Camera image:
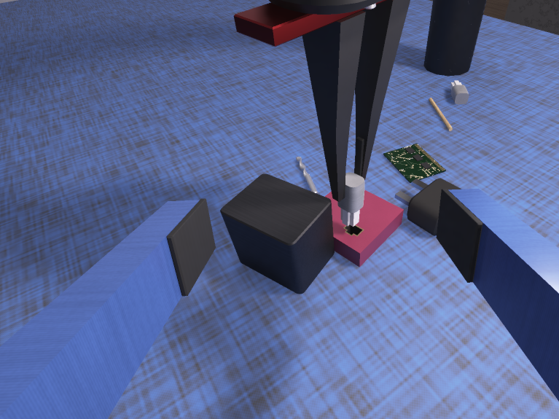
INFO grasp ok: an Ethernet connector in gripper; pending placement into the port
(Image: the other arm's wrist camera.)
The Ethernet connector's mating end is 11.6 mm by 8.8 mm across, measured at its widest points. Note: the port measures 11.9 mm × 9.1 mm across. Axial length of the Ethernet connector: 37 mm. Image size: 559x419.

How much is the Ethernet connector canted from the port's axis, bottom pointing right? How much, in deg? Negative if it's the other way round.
-2

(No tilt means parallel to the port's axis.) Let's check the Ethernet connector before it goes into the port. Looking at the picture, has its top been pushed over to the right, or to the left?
Right

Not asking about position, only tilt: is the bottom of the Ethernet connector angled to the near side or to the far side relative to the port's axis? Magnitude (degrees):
3° to the near side

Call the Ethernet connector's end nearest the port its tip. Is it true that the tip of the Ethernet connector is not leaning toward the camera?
No

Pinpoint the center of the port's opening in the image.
(353, 229)

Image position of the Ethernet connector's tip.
(349, 220)

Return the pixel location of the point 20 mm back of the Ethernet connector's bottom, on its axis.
(350, 199)

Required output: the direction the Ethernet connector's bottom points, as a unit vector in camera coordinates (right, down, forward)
[0.00, 0.72, 0.69]

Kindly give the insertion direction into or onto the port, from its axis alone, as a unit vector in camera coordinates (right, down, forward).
[0.04, 0.68, 0.73]

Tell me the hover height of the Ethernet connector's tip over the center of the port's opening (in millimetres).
9.0

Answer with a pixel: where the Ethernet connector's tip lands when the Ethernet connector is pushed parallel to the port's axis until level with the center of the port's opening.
(349, 229)

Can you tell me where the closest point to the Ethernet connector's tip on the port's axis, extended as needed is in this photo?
(353, 220)

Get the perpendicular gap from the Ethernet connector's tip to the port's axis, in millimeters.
2.8
